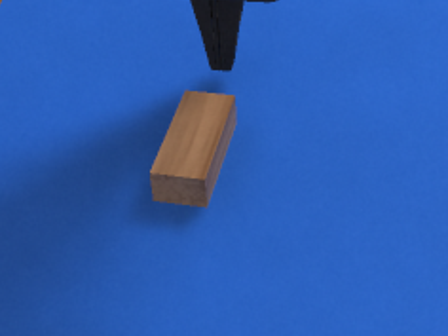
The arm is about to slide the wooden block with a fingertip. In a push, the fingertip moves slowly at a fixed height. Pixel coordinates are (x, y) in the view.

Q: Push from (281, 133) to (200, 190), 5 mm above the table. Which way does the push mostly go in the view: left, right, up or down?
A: left

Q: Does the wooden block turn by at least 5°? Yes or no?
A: Yes
